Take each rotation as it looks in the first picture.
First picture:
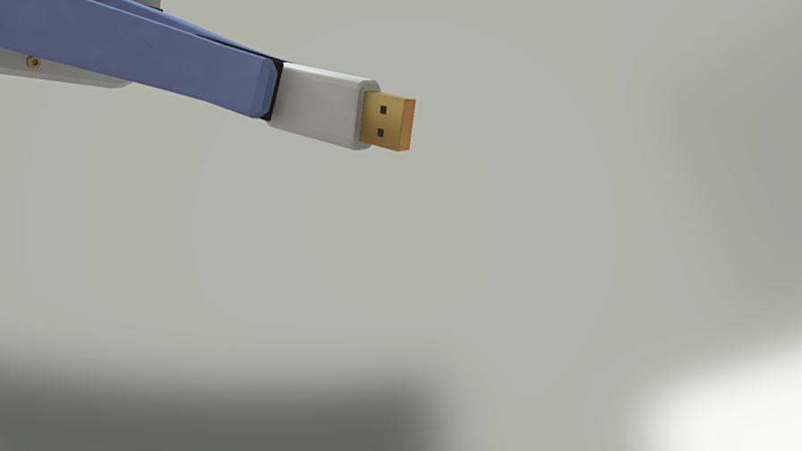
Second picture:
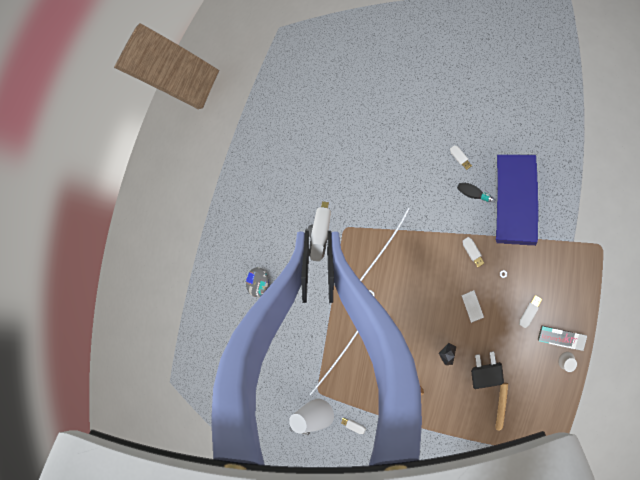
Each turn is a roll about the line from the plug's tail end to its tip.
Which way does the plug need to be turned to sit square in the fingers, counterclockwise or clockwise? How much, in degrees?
Clockwise, 7°
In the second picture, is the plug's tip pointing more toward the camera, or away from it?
Away
